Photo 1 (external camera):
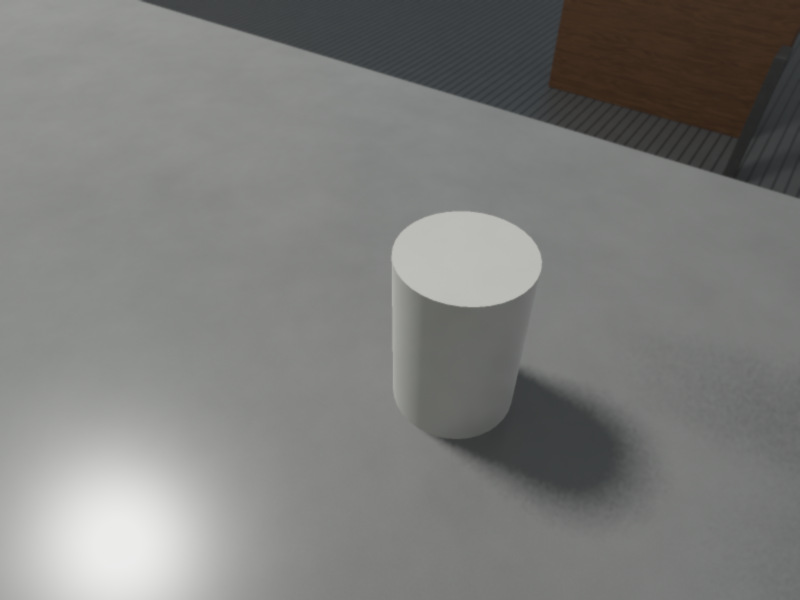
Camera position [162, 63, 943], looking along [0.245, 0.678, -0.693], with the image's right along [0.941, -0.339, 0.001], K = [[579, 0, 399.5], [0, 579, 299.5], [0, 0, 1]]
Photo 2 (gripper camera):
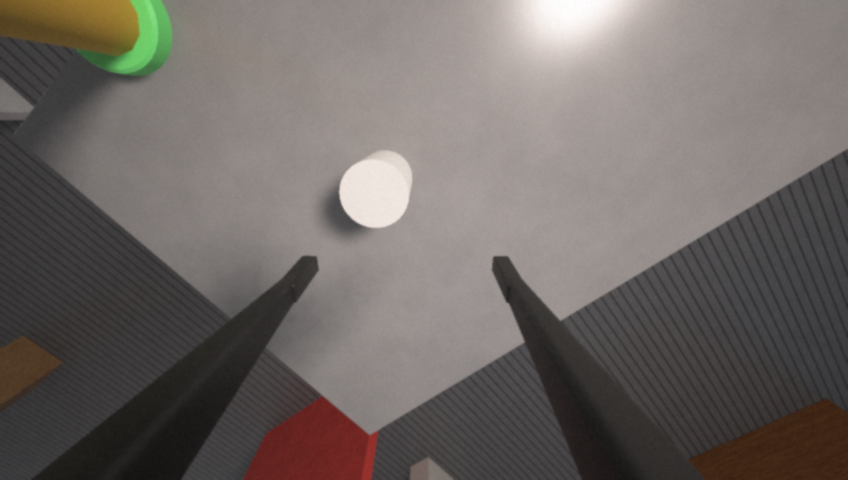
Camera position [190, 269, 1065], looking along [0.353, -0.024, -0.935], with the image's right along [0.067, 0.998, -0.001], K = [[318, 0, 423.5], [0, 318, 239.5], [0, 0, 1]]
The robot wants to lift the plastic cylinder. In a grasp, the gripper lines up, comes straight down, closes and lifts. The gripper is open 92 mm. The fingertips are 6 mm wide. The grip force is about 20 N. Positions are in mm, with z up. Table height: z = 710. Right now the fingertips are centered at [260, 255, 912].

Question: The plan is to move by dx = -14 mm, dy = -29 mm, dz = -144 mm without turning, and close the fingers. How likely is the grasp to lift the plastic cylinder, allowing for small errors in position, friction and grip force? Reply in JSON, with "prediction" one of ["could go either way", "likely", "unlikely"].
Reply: {"prediction": "likely"}
